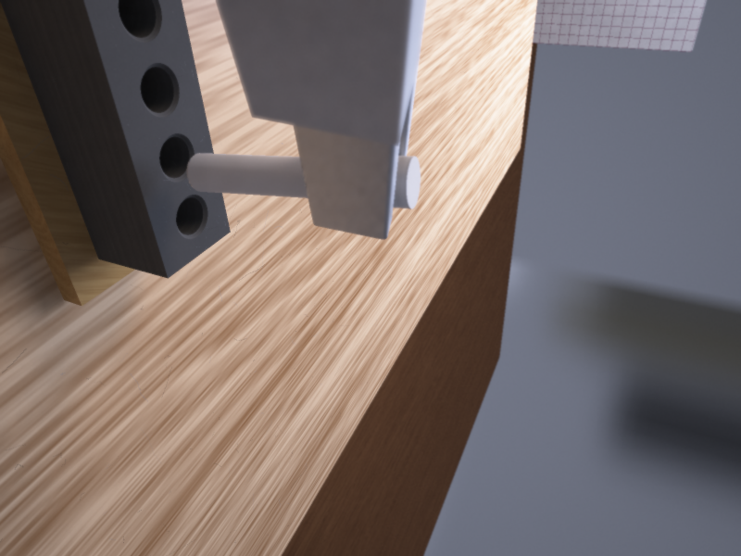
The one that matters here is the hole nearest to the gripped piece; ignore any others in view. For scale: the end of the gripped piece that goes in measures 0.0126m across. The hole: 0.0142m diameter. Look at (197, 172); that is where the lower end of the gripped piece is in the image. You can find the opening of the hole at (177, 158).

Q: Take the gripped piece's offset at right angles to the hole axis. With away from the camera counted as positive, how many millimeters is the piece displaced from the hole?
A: -3 mm
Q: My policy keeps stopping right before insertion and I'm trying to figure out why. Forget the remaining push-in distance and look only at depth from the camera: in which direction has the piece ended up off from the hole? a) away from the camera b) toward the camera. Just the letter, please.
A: b
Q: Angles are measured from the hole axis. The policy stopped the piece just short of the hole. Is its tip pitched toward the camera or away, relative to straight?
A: Its tip is pitched toward the camera.
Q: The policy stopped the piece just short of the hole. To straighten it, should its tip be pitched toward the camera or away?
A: Its tip should be pitched away from the camera.
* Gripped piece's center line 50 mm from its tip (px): (335, 179)
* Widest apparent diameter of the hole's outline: 41 px
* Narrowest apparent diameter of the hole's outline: 30 px
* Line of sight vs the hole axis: 47 degrees
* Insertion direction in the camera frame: [-0.91, -0.21, 0.36]
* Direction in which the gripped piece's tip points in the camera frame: [-0.95, -0.10, 0.31]
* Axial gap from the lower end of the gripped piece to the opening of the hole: 12 mm
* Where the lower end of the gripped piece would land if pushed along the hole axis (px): (169, 167)
